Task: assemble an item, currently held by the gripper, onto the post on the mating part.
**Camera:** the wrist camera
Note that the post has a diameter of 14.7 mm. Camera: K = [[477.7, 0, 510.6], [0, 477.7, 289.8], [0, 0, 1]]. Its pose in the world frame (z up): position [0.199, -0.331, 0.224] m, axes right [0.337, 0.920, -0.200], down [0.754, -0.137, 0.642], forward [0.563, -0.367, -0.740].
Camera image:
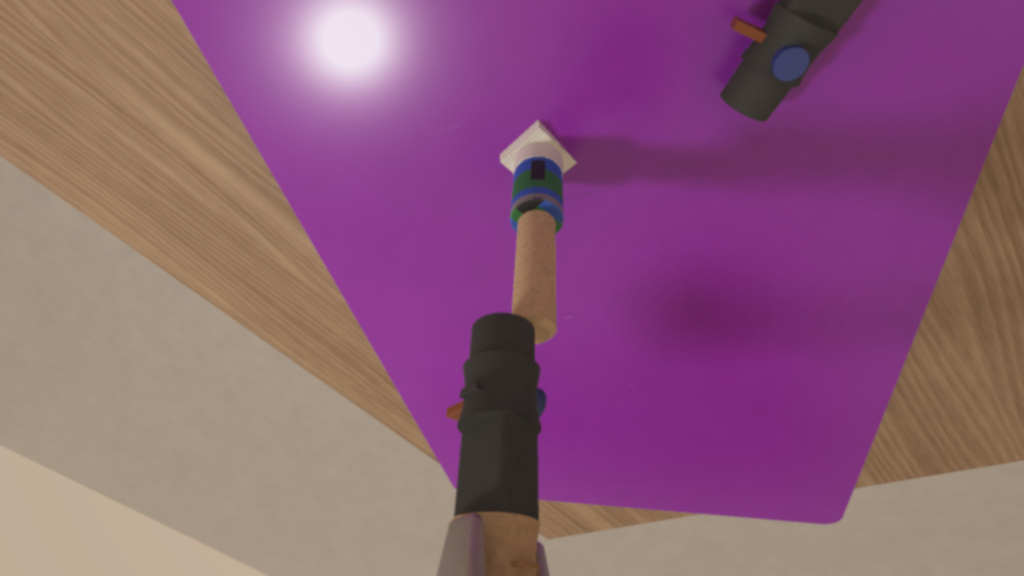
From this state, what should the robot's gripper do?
Tilt the item's back end 3° toward the camera, pivoting on its leading end. Move the item 9.4 mm right and 6.2 mm away from the camera. Then guide it straight on.
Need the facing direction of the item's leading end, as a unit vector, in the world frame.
[-0.23, -0.10, -0.97]
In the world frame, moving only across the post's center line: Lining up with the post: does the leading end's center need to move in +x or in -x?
+x
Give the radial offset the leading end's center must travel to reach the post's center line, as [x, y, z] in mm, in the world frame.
[9.1, 6.3, -2.2]
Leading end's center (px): [503, 330]
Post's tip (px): [533, 334]
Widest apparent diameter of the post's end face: 33 px
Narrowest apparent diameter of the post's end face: 20 px
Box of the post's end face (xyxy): [516, 324, 550, 344]
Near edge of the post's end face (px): [534, 324]
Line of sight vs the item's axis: 56°
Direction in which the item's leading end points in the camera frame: [0.02, -0.78, 0.62]
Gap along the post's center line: 3.4 mm
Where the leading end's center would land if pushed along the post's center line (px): [504, 321]
